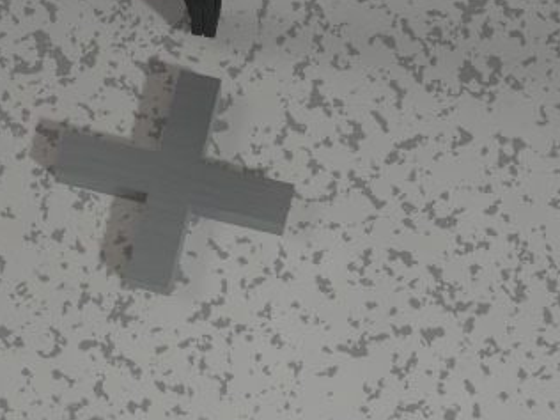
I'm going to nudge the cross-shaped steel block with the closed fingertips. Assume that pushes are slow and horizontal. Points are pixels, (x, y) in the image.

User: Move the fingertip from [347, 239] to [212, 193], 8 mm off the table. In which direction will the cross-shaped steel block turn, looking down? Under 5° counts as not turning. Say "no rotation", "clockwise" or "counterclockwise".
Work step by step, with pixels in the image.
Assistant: In the image, it goes mostly left.
The center of mass is at [175, 184].
The push's line passes through the center of mass.
Pushing left, through the center of mass, slides it with almost no turn.
Answer: no rotation
